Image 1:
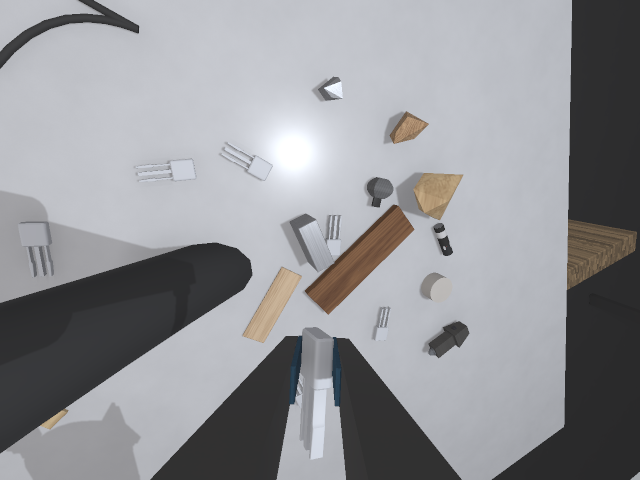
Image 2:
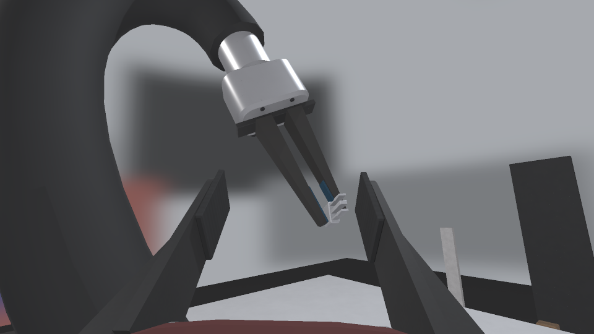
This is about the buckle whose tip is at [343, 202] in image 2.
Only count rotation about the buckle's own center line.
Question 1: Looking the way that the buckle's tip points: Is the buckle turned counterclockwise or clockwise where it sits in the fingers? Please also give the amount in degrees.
Counterclockwise, 22°
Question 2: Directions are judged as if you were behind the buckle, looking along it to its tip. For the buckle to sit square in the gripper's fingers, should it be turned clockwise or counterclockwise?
Clockwise
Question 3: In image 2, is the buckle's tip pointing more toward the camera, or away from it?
Toward
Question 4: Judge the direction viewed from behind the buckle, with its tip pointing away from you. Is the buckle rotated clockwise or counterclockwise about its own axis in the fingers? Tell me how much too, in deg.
Counterclockwise, 22°
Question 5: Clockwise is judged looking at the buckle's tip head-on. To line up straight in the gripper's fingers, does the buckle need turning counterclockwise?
Yes
